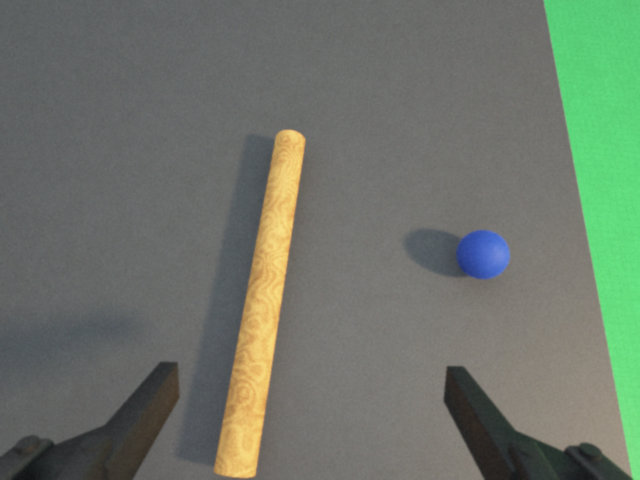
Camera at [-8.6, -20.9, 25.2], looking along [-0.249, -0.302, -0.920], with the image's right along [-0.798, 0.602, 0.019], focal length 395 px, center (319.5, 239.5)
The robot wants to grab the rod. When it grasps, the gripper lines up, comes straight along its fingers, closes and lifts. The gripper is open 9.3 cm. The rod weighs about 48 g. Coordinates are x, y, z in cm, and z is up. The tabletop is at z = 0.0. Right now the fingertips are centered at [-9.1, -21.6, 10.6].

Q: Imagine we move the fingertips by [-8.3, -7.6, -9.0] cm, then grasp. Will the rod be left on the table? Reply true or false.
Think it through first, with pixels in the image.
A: Open fingertips: [274, 213] and [412, 216]
Their height above the table: 1.5 cm
Way in: a finger hits the rod at [271, 226].
Answer: true

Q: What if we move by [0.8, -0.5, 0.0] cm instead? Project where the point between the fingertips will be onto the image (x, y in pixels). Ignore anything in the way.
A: [285, 385]

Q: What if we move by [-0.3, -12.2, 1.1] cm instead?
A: [145, 128]
